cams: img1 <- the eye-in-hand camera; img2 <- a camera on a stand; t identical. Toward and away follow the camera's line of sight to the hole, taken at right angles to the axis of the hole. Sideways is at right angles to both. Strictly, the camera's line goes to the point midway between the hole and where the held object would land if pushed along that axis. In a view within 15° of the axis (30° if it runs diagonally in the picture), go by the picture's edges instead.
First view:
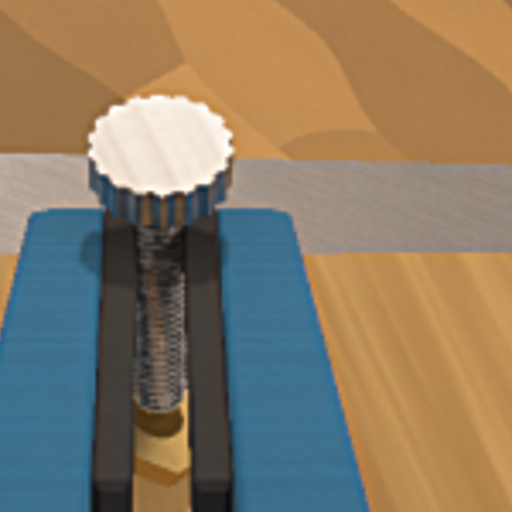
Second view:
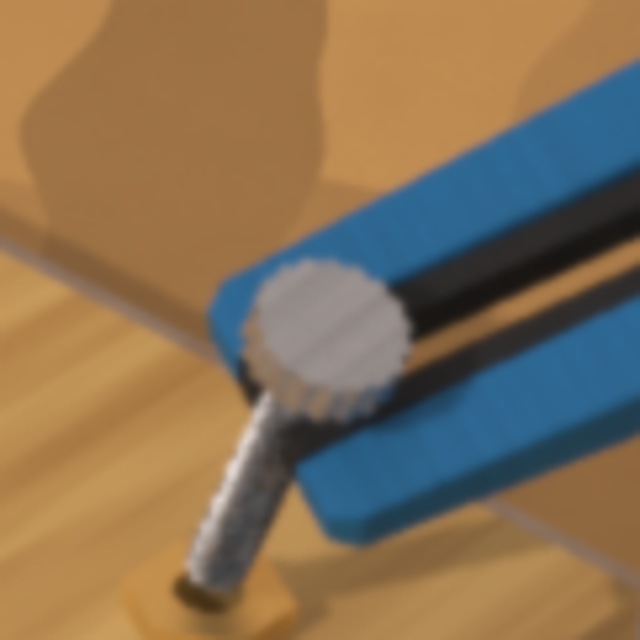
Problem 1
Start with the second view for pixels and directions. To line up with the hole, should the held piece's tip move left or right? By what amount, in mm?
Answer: 0 mm
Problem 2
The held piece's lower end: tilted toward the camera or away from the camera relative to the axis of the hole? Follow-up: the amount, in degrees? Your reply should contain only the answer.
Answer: away, 18°
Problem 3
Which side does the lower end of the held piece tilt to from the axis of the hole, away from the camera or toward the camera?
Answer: away
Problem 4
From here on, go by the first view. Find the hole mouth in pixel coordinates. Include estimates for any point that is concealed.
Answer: (155, 413)
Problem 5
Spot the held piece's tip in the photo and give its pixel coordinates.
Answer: (159, 394)
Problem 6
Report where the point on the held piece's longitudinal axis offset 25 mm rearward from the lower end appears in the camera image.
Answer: (160, 150)
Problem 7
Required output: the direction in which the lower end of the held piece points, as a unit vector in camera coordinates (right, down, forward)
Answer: [0.00, 0.69, 0.72]
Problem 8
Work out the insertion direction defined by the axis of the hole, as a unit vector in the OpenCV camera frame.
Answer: [-0.37, 0.65, 0.67]
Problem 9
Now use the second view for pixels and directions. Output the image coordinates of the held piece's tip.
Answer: (216, 567)
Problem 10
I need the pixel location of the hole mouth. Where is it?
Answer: (209, 590)
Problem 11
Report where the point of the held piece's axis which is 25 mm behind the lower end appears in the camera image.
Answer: (330, 331)
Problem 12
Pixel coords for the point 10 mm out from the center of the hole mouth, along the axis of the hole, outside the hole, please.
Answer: (222, 458)
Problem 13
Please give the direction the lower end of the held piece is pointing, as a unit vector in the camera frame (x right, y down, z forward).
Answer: [-0.23, 0.65, 0.72]
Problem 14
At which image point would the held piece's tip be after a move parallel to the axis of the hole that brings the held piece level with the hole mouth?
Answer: (213, 595)
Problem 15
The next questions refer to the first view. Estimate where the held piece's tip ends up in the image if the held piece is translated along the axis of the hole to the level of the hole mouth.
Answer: (148, 411)
